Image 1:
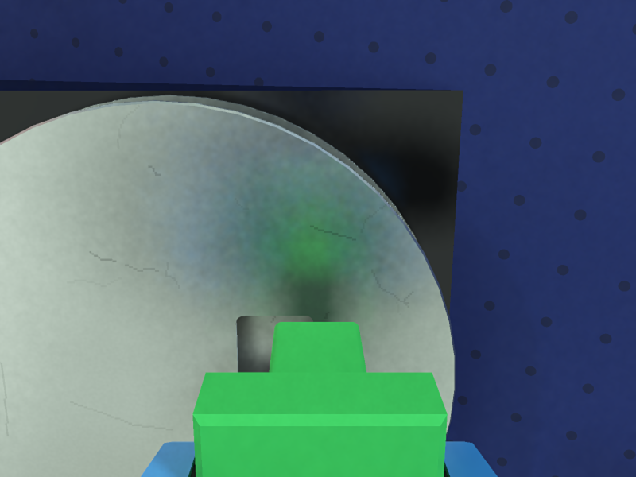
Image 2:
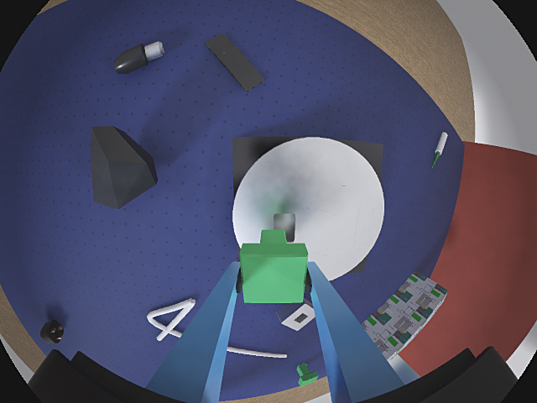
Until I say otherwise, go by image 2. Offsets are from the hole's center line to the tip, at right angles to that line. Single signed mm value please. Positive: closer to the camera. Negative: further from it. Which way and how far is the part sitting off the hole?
-4.8
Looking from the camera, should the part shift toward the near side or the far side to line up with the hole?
Near side
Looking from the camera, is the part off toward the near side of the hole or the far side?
Far side
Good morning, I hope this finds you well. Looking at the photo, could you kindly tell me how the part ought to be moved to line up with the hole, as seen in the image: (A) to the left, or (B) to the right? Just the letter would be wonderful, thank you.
B
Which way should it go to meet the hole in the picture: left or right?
Right
